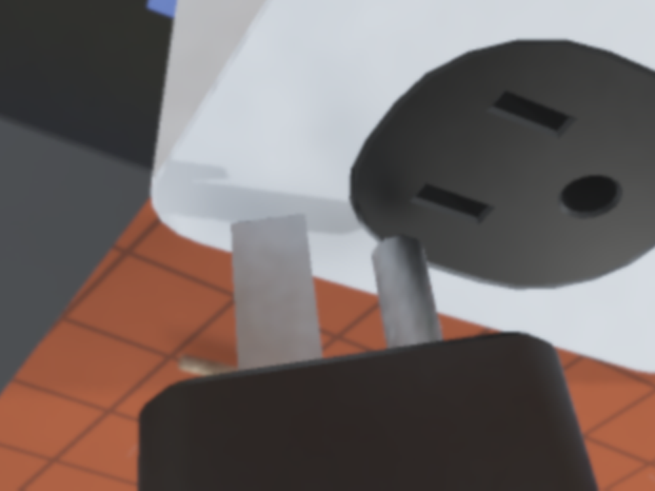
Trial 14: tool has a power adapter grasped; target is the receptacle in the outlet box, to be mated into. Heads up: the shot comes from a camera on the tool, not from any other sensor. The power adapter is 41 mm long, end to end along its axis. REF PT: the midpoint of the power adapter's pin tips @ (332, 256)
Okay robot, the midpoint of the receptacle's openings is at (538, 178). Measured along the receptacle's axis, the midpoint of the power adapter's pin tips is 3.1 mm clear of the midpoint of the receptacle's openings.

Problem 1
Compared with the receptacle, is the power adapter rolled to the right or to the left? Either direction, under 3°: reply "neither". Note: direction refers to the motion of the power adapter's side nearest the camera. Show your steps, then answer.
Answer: Across its tip, its midline runs from (240, 269) to (421, 244)
Matched to the receptacle, that would run from (248, 239) to (409, 273)
So it's rolled about 31° to the left
So: Left
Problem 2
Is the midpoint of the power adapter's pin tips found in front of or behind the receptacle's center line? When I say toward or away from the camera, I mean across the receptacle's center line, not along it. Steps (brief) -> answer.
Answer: Tip at (332, 256), receptacle at (538, 178)
Gap along the axis ≈ 3.1 mm
Pushed straight in, it lands at (331, 229)
Its miss has a component of 25.0 px away from the viewer
Scale that way ≈ 7.22 px/mm
Offset = 25.0 / 7.22 = 3.5 mm
So: Behind
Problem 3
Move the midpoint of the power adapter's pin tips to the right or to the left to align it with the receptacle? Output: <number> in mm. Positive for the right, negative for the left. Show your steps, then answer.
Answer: Tip at (332, 256), receptacle at (538, 178)
Gap along the axis ≈ 3.1 mm
Pushed straight in, it lands at (331, 229)
Its miss has a component of 211.8 px to the left
Scale that way ≈ 11.0 px/mm
Offset = 211.8 / 11.0 = 19.3 mm
So: 19.3
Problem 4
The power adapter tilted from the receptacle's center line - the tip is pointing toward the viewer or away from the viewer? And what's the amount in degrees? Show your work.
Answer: If it were straight, the power adapter would be seen about 52° from end-on
It's seen about 54° from end-on
Its rear end leans 54 - 52 = 2° away from the viewer, so its tip points toward the viewer
So: 2° toward
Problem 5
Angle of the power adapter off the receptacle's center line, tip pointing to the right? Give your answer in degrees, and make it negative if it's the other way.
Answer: -5
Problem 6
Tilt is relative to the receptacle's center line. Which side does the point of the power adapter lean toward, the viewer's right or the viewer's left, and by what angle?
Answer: The viewer's left, 5°
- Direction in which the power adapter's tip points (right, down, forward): [-0.17, -0.67, 0.72]
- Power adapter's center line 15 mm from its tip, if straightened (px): (336, 409)
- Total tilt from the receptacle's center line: 6°
